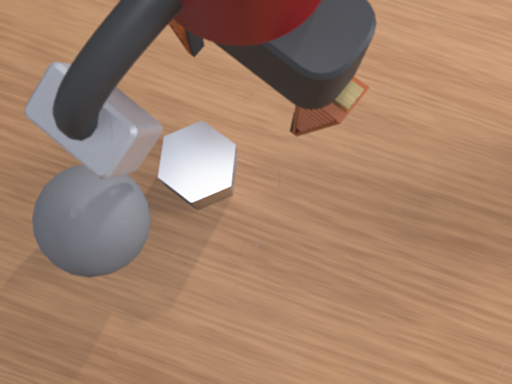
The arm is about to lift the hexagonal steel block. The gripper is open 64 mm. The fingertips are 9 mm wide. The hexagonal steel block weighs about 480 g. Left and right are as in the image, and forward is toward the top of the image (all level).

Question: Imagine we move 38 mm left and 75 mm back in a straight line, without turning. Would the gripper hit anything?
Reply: No.
